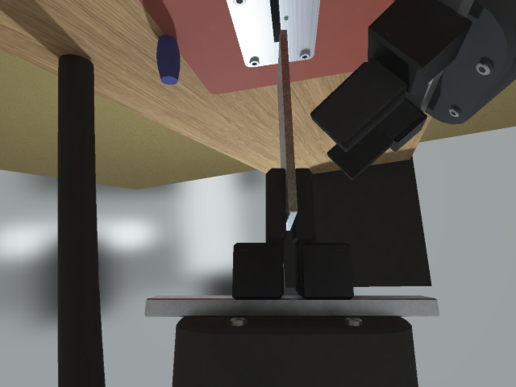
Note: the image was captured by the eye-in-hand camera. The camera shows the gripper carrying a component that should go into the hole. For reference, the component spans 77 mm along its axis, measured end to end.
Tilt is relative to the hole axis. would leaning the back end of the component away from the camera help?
yes
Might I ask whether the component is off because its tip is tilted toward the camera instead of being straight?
No
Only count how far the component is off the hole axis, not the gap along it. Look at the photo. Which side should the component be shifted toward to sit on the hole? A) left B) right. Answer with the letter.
A
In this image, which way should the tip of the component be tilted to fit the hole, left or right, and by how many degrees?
Left, 2 degrees
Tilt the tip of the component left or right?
Left
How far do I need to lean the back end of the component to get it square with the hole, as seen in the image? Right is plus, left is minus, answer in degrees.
2°
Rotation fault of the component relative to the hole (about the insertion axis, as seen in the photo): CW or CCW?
CW
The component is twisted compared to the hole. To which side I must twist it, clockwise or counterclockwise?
Counterclockwise
